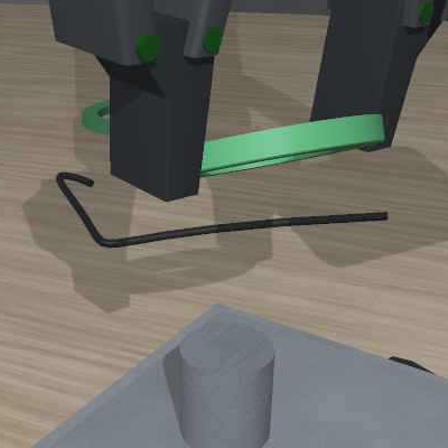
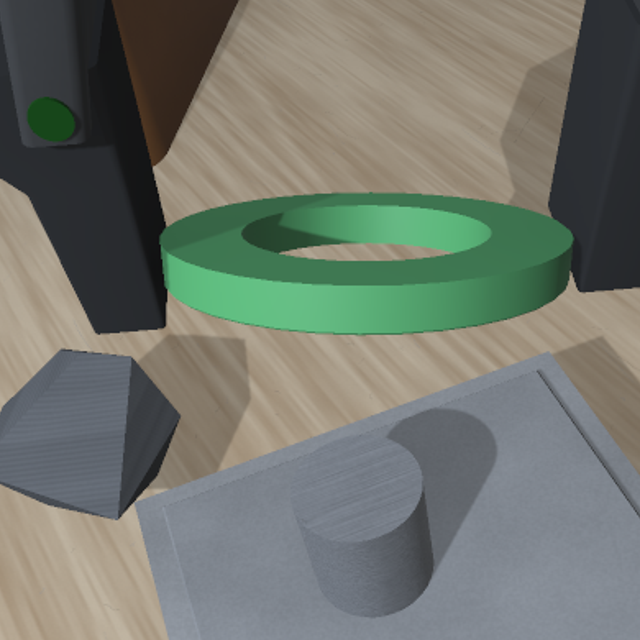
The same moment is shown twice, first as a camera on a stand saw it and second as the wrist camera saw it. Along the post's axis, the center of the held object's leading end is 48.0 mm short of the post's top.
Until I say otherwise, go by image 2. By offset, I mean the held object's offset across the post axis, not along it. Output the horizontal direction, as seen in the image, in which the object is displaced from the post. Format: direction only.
right

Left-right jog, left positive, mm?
8.2 mm

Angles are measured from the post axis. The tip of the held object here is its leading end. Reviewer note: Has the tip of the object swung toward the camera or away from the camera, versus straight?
The tip has swung 24° toward the camera.

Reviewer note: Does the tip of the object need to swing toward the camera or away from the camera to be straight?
The tip needs to swing 24° away from the camera.
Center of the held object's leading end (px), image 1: (260, 164)
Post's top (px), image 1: (226, 347)
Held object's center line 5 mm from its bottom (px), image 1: (257, 142)
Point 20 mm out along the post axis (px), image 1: (228, 280)
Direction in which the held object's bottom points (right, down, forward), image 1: [0.17, 0.98, 0.12]
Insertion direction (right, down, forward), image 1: [0.08, 0.84, 0.54]
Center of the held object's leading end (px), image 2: (366, 271)
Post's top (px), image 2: (356, 486)
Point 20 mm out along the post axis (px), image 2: (338, 412)
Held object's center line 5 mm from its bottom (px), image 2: (366, 234)
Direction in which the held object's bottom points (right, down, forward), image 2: [0.00, 0.88, 0.48]
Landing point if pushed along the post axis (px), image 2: (401, 482)
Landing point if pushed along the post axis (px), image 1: (252, 337)

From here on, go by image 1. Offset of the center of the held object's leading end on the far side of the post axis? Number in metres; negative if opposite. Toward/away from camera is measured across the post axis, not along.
0.0053
